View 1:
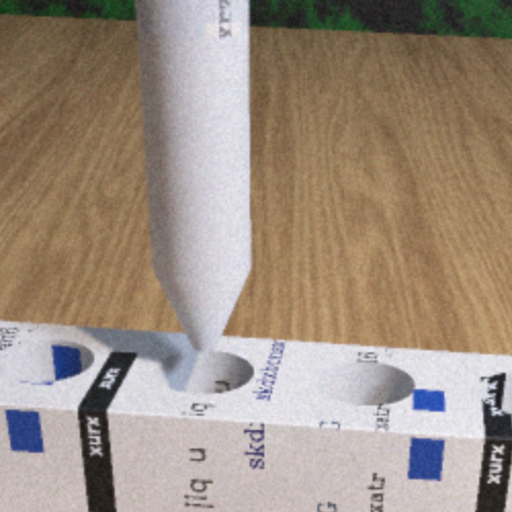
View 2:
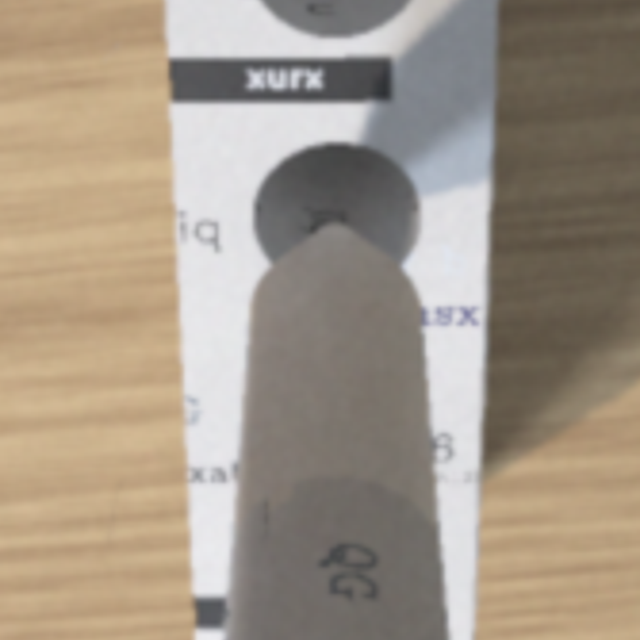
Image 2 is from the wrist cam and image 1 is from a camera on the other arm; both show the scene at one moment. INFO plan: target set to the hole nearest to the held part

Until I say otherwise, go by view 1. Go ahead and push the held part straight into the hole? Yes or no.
Yes. It's lined up and straight, so slide it straight in.
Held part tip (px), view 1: [204, 346]
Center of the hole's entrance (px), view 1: [204, 371]
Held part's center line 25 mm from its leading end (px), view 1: [200, 228]
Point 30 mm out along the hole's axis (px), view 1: [199, 231]
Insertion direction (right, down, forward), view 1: [-0.05, 0.84, 0.54]
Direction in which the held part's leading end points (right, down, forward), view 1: [-0.05, 0.84, 0.53]
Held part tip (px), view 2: [335, 242]
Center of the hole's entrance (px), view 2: [337, 218]
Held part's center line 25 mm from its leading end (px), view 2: [335, 354]
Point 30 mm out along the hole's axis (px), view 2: [336, 349]
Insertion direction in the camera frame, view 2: [0.05, -0.46, 0.89]
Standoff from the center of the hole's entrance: 5.8 mm
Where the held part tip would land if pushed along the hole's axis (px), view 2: [335, 219]
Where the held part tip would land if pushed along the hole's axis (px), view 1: [205, 371]
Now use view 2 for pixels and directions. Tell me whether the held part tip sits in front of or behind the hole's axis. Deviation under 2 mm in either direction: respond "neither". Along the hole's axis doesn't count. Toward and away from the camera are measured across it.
neither
